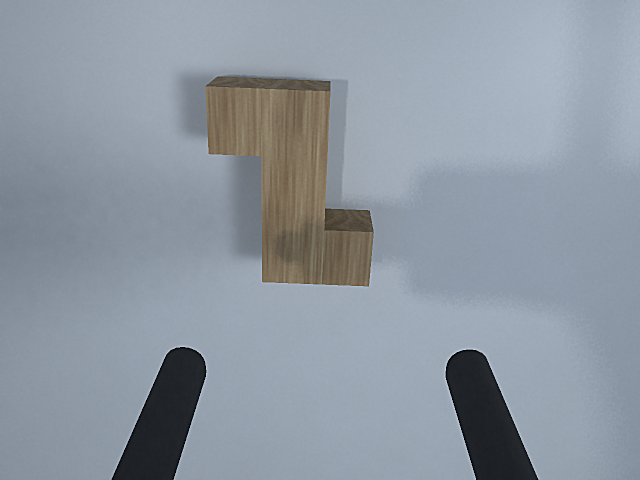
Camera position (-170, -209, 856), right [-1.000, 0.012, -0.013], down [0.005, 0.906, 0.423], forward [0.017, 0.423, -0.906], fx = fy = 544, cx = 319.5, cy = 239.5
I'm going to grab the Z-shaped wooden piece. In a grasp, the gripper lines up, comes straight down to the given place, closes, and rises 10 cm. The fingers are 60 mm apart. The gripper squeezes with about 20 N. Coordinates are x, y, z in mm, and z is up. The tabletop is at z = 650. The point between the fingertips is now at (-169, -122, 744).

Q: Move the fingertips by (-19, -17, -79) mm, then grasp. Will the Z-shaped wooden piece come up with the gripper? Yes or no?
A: No

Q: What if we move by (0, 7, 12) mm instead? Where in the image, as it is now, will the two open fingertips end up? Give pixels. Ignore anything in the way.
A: (199, 417) and (452, 419)

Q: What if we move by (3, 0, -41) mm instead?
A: (223, 284) and (410, 285)

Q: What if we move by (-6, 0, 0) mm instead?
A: (229, 364) and (467, 366)
